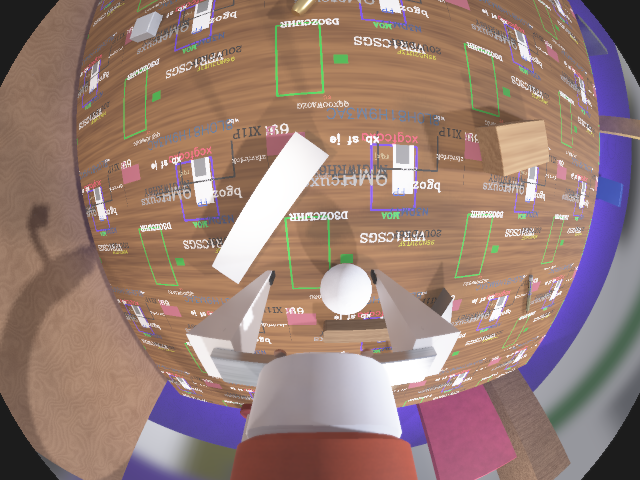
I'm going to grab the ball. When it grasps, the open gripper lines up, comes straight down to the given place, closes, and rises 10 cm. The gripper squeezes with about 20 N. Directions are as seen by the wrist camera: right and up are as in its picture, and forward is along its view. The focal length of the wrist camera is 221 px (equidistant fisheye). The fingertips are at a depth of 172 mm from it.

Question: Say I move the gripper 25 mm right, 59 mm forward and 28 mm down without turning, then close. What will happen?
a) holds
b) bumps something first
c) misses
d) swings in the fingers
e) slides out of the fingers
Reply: a

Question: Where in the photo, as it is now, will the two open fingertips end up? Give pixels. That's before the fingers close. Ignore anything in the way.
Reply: (310, 290) and (380, 289)

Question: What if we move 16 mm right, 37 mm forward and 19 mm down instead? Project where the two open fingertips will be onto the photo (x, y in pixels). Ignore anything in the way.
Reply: (300, 286) and (377, 285)

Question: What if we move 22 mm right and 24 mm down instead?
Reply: (303, 302) and (395, 299)
